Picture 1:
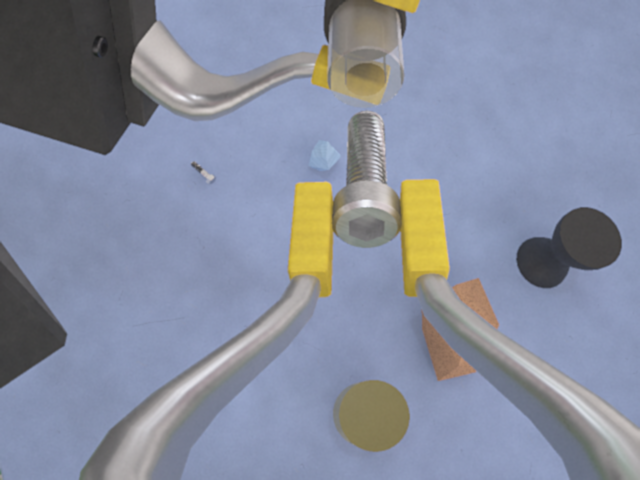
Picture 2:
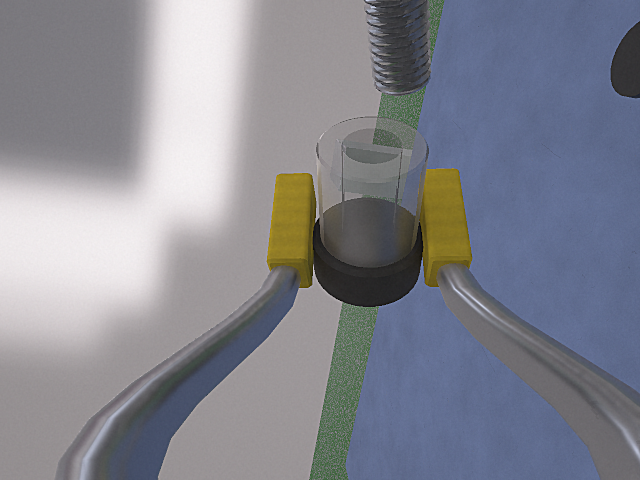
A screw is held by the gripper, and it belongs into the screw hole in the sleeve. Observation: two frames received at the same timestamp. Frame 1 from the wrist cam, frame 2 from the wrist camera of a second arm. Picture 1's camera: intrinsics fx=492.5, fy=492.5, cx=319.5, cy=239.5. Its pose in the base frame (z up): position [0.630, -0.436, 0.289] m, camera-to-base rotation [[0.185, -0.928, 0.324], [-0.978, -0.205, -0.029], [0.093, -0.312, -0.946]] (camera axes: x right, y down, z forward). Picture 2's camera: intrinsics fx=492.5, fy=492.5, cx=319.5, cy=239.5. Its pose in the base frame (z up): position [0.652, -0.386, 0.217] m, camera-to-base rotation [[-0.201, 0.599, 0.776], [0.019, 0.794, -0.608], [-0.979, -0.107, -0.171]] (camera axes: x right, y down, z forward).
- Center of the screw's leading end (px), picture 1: [366, 125]
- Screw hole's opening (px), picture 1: [365, 80]
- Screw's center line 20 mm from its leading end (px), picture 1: [366, 188]
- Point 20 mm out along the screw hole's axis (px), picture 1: [366, 148]
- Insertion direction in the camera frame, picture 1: [0.04, -0.85, 0.53]
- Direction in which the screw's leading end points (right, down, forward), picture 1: [0.06, -0.75, 0.65]
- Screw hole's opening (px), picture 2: [372, 145]
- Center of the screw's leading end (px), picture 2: [401, 80]
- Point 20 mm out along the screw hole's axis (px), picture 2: [378, 7]
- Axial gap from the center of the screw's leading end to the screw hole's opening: 9.9 mm
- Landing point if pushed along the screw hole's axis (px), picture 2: [396, 141]
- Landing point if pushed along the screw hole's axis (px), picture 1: [365, 93]

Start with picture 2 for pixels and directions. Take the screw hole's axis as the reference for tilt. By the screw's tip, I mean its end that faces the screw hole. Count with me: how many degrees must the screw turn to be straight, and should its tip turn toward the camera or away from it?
4 degrees, toward the camera.

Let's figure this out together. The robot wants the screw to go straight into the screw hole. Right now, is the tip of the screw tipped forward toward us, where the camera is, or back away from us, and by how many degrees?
Back away from us, 4 degrees.

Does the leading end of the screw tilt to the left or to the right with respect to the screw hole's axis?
Right

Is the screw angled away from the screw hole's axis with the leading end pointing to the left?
No

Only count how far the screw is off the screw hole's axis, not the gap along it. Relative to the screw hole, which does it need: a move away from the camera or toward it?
toward

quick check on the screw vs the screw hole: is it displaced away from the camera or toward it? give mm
away from the camera, 1.3 mm
